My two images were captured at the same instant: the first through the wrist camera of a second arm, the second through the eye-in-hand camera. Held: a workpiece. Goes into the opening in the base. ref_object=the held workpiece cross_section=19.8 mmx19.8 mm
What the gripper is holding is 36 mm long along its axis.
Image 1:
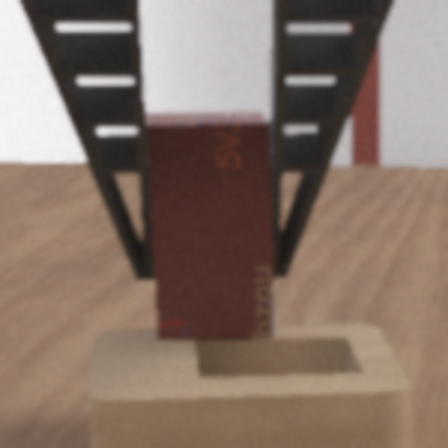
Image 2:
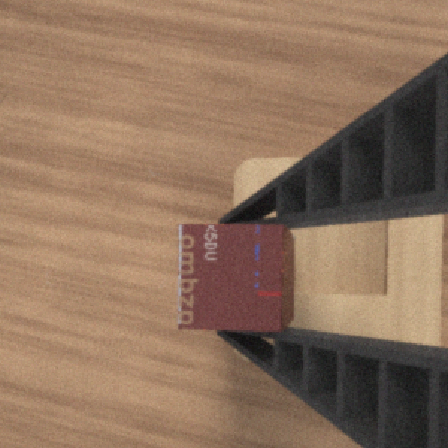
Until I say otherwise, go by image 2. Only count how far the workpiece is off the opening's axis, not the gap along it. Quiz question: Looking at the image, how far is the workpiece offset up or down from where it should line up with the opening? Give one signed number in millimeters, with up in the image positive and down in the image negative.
-9 mm

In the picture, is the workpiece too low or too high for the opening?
It's too low in the picture.

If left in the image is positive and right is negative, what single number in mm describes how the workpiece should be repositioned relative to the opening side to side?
-19 mm
